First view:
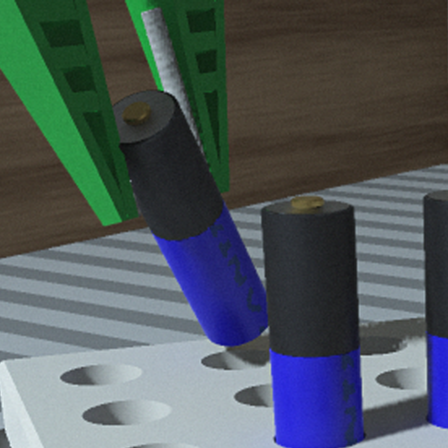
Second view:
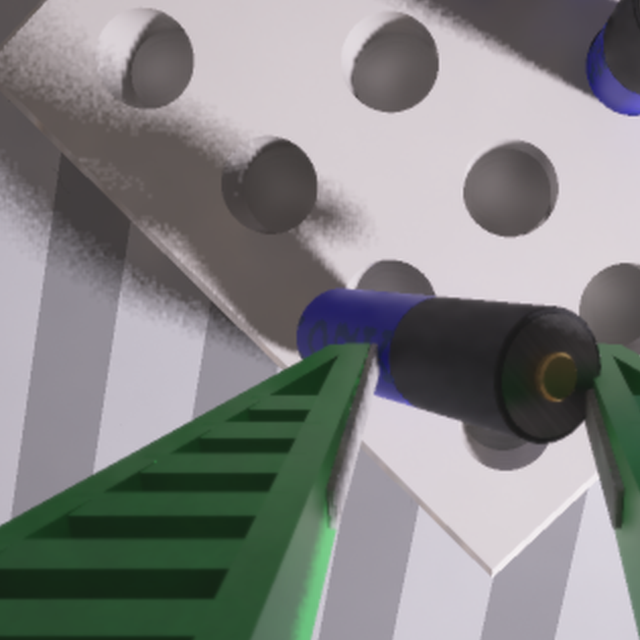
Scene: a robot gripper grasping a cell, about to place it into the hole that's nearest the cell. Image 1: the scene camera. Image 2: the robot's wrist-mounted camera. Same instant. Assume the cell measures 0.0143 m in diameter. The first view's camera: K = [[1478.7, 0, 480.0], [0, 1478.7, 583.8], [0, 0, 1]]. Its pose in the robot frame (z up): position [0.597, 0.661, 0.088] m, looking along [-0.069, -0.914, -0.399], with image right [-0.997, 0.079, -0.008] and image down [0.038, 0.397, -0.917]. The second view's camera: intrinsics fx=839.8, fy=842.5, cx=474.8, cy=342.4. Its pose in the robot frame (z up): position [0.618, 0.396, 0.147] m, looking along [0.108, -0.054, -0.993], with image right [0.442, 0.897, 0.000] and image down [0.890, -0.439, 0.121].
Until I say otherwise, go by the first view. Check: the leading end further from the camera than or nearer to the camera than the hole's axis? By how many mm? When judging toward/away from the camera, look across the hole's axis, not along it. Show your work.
Leading end at (239, 320), hole at (240, 359)
Gap along the axis ≈ 5.8 mm
Pushed straight in, it lands at (241, 349)
Its miss has a component of 10.3 px further from the camera
Scale that way ≈ 1.29 px/mm
Offset = 10.3 / 1.29 = 8.0 mm
So: further, 8.0 mm
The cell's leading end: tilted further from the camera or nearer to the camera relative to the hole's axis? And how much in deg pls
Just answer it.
further, 31 degrees
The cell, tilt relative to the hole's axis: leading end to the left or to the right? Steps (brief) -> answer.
Leading end at (239, 320)
50 mm back along its center line: (138, 116)
If it were straight, that would be at (219, 49)
The difference has a component of 82.9 px to the left
At about 5.79 px/mm, that's 82.9 / 5.79 = 14.3 mm
Its tail end leans asin(14.3 / 50) = 17° that way, so its leading end points to the right
So: right
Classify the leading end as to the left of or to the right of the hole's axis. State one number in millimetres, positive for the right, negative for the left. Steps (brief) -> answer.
Leading end at (239, 320), hole at (240, 359)
Gap along the axis ≈ 5.8 mm
Pushed straight in, it lands at (241, 349)
Its miss has a component of 2.0 px to the right
Scale that way ≈ 5.18 px/mm
Offset = 2.0 / 5.18 = 0.4 mm
So: 0.4
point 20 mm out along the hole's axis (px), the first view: (232, 255)
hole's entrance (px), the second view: (389, 307)
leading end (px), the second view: (339, 335)
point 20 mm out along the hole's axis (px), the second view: (374, 319)
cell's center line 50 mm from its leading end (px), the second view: (552, 376)
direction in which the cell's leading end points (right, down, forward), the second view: [-0.57, -0.09, 0.82]
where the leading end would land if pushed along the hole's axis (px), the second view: (345, 331)
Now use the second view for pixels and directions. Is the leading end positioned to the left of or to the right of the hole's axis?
left
